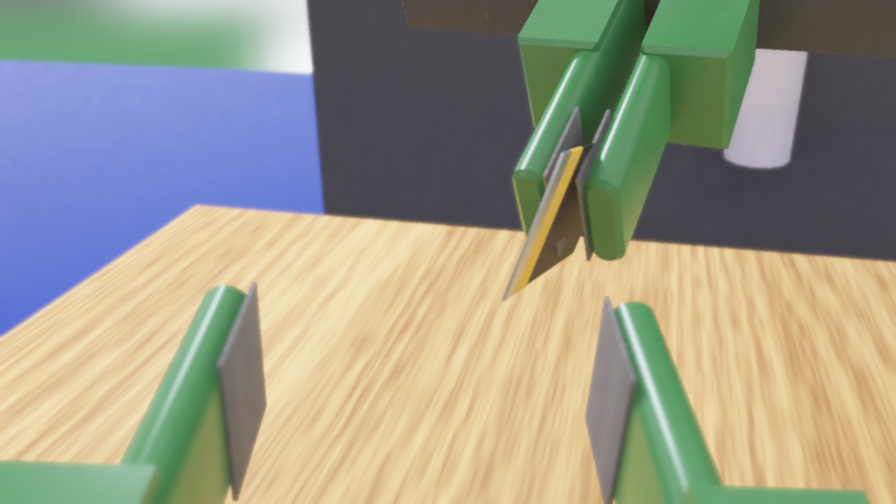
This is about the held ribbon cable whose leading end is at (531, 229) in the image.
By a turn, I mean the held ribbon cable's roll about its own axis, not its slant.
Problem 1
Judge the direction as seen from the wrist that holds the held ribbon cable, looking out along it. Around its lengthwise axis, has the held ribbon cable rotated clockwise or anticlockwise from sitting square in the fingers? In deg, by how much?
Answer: Anticlockwise, 16.8°
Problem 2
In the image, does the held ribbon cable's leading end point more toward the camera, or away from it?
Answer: Toward
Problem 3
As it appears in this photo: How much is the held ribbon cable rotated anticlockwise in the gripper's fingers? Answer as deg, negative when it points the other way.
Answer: -16.8
